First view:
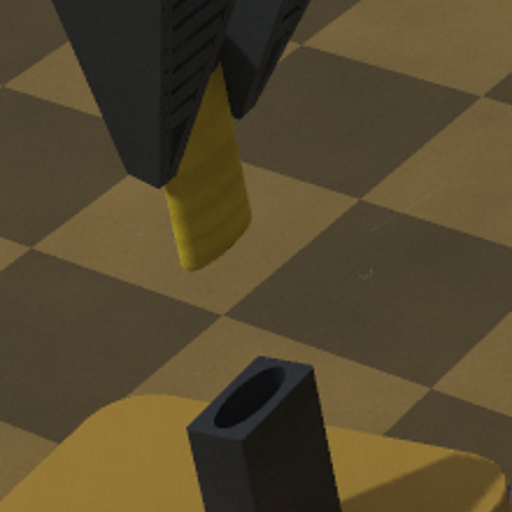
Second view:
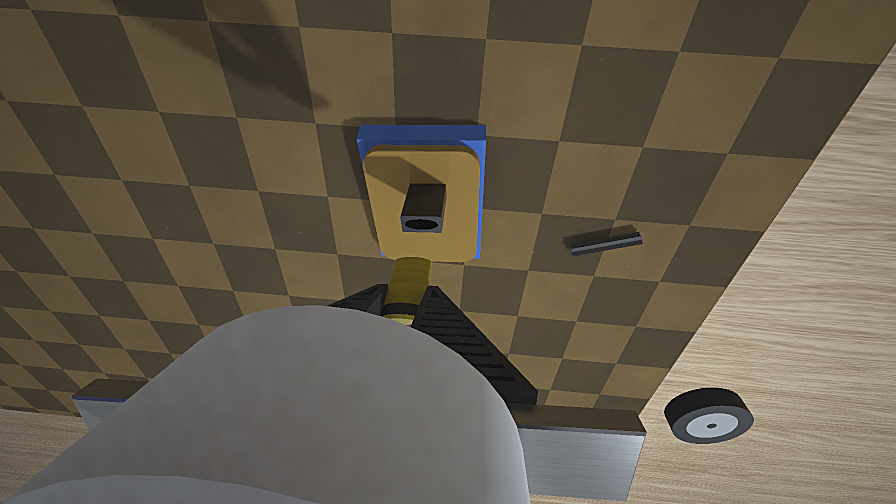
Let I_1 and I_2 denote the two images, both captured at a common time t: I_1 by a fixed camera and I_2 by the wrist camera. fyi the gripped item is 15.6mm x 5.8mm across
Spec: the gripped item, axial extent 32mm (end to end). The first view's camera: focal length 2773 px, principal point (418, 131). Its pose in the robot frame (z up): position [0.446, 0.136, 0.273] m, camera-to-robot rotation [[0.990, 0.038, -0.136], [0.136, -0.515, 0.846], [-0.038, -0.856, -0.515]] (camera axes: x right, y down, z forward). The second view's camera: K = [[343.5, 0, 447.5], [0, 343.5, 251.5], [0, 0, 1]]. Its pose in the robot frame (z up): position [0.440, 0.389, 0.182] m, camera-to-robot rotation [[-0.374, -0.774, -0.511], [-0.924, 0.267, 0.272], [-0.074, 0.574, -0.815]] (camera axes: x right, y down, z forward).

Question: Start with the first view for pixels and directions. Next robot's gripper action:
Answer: It's lined up and straight, so push it straight in.

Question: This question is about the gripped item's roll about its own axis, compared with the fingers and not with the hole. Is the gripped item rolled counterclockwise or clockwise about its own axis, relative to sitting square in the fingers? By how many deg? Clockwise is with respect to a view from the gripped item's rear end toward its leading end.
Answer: 0 deg
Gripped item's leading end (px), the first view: (218, 247)
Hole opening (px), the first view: (250, 397)
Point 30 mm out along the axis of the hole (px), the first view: (210, 211)
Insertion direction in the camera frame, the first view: [0.15, 0.88, 0.46]
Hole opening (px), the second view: (421, 224)
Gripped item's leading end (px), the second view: (413, 260)
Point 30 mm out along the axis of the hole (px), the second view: (411, 269)
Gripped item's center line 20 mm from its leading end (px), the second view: (406, 296)
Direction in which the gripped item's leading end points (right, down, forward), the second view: [0.07, -0.67, 0.74]
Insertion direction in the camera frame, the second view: [0.07, -0.67, 0.74]
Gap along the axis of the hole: 24.4 mm
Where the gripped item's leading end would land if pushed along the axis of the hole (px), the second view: (421, 224)
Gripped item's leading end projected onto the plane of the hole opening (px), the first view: (250, 397)
